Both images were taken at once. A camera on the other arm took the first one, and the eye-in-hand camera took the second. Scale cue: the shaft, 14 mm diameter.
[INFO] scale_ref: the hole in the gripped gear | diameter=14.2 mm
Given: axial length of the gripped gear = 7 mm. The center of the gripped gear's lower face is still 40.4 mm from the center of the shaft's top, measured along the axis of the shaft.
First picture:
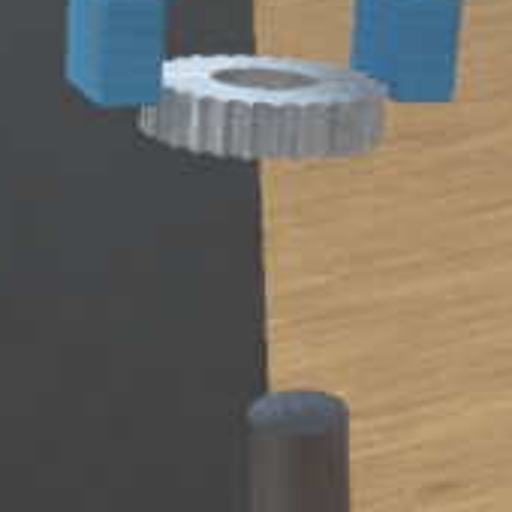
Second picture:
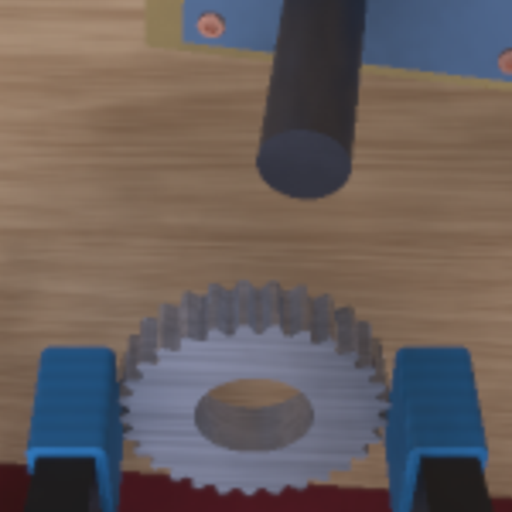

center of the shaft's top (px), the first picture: (298, 411)
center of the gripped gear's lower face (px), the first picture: (261, 131)
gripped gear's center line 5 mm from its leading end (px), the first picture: (263, 93)
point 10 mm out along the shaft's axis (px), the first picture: (296, 346)
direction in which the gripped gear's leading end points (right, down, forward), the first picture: [-0.05, 0.95, 0.31]
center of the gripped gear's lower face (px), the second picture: (253, 371)
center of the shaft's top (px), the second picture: (303, 165)
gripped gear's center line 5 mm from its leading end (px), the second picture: (253, 403)
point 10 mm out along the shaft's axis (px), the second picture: (297, 214)
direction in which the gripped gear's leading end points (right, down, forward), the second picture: [0.00, -0.70, 0.71]
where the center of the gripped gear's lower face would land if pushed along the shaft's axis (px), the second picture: (286, 145)
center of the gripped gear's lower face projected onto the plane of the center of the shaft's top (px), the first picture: (271, 404)

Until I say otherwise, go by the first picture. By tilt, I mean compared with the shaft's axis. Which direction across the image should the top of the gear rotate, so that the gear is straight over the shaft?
Left

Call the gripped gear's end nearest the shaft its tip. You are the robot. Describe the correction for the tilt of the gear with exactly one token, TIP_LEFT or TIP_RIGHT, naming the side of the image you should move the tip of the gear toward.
TIP_RIGHT

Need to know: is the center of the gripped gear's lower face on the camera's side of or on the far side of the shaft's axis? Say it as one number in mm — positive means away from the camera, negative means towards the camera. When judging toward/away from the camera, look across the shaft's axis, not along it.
2.5

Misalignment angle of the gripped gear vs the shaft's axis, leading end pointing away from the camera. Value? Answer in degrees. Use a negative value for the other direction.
-6

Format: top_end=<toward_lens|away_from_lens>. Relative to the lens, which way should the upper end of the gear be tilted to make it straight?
top_end=toward_lens

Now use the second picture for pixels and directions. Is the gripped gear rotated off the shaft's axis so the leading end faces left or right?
left

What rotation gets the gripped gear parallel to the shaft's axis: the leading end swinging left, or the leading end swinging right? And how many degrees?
right, 7 degrees

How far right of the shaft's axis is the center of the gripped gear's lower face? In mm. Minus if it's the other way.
-2.9

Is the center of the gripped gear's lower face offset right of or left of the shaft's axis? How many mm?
left, 2.9 mm
